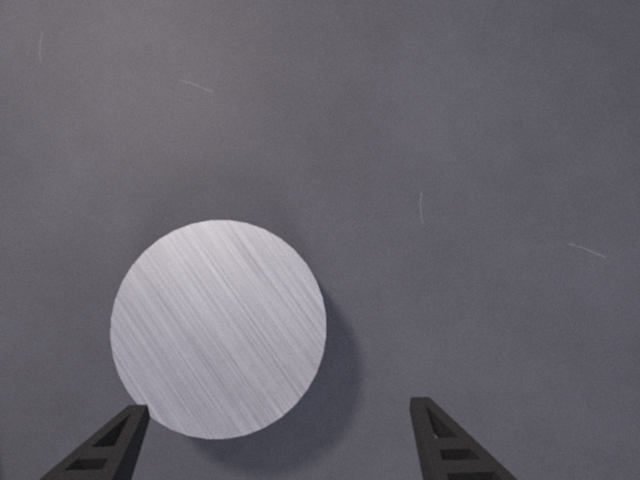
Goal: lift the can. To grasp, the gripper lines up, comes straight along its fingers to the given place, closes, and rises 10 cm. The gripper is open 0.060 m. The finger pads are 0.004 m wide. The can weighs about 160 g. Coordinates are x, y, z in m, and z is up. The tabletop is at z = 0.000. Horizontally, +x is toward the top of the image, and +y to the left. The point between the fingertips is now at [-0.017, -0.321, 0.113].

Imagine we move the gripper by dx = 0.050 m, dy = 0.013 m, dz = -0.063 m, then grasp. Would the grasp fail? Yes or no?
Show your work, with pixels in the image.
Open fingertips: [179, 230] and [341, 226]
Their height above the table: 0.050 m
Way in: clear.
Between the pads: nothing. They close 0.024 m to the side of it.
Answer: Yes
